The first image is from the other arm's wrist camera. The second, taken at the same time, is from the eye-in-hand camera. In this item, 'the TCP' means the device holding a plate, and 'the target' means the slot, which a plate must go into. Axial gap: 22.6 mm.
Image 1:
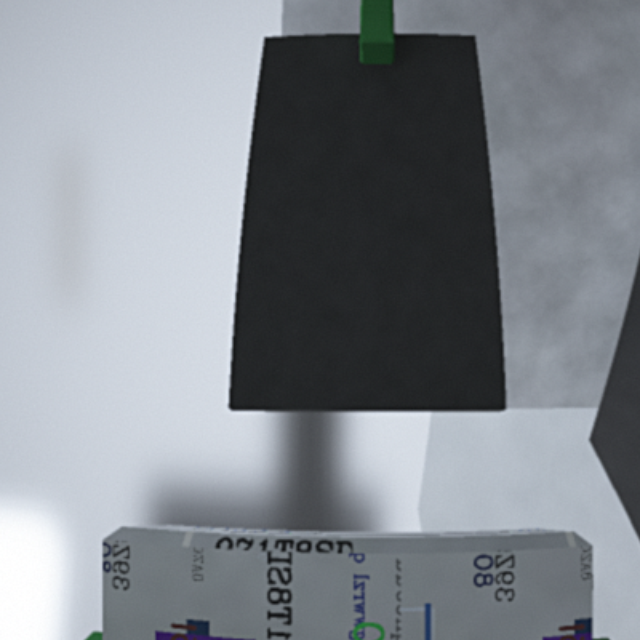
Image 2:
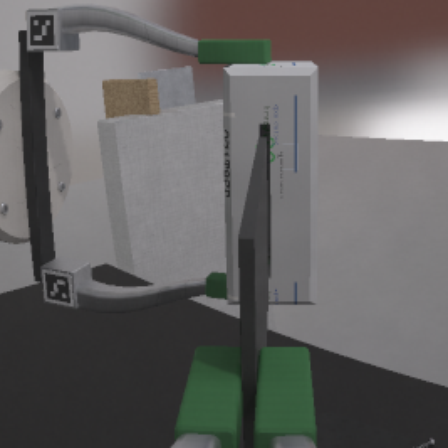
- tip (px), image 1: [366, 411]
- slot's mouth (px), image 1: [366, 534]
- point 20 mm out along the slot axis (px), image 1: [366, 425]
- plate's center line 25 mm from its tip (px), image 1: [367, 283]
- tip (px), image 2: [263, 224]
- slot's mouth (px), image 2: [265, 203]
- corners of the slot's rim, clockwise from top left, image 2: [259, 124], [270, 124], [271, 278], [260, 278]
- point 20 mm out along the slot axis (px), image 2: [263, 221]
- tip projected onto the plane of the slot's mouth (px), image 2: [265, 203]
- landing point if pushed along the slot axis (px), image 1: [366, 534]
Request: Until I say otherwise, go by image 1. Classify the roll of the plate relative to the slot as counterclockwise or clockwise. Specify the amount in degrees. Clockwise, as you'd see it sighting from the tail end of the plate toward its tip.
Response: 0°
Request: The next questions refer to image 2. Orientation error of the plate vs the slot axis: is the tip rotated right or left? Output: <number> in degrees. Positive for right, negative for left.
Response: 0
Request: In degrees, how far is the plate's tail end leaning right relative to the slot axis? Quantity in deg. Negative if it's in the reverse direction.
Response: 0
